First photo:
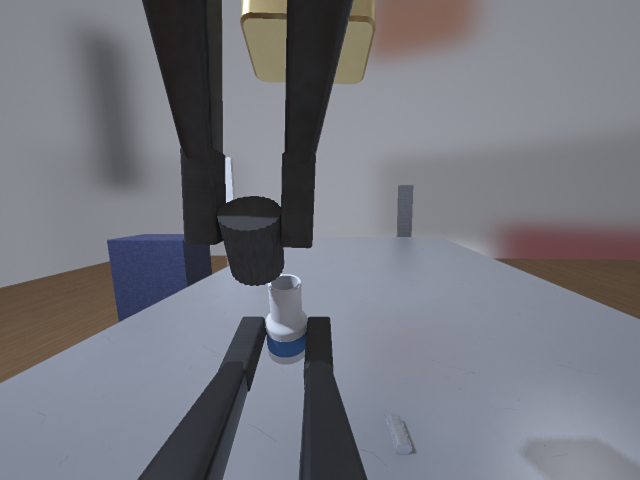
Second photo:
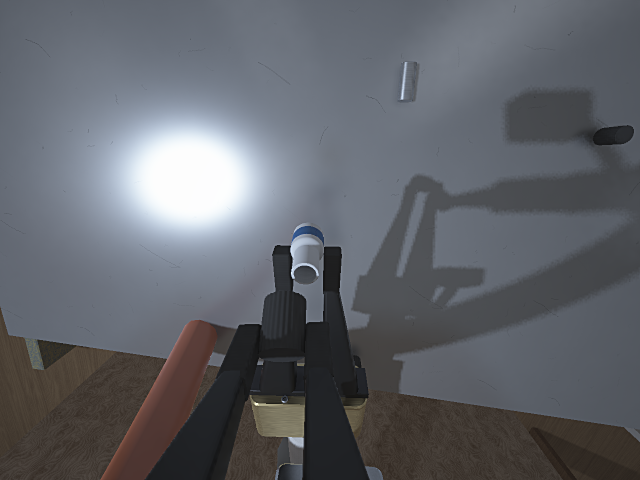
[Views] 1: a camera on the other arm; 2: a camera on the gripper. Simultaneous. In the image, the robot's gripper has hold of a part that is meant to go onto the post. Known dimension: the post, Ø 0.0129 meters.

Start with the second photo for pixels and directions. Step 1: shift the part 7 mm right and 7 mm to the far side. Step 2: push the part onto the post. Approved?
Not yet. That move goes the wrong way. Swing the part's back end 5° left and 17° to the near side, pivoting on its leading end. Shift the part 7 mm right and 7 mm to the near side. Then push it straight on.
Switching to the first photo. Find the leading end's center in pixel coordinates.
x=258, y=265
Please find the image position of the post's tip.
x=284, y=282
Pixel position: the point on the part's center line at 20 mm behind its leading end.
x=251, y=219
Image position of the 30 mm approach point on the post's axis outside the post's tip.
x=281, y=208
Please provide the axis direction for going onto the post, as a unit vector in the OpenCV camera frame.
[-0.01, 0.92, 0.39]
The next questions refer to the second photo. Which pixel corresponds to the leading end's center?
x=285, y=300
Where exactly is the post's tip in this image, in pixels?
x=305, y=274
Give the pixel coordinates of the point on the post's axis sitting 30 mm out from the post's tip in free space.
x=300, y=328
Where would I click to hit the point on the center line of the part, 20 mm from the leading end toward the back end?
x=282, y=348
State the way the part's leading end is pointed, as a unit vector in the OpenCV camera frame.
[-0.03, -0.76, 0.65]
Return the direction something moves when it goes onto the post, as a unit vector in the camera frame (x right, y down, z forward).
[0.01, -0.54, 0.84]
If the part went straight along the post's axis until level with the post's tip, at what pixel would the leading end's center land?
x=288, y=284
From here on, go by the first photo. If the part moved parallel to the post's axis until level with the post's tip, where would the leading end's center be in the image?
x=260, y=291
